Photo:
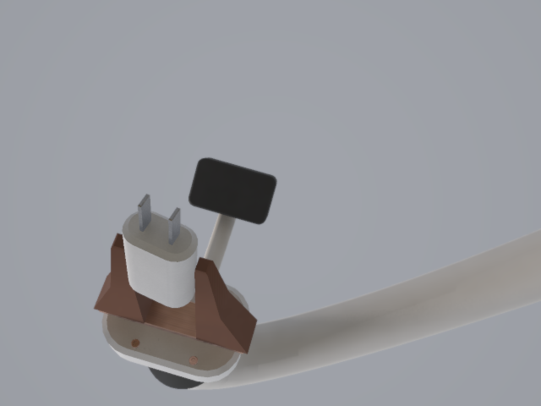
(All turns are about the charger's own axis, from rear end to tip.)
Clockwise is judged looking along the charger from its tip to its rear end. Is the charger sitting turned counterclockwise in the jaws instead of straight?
no
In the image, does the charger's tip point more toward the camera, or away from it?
toward
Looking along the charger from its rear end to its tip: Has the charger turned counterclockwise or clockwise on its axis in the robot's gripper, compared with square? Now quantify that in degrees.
counterclockwise, 9.7°
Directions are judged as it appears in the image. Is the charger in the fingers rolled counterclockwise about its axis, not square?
no
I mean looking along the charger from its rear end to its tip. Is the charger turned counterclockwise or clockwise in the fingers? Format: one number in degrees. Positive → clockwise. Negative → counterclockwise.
-9.7
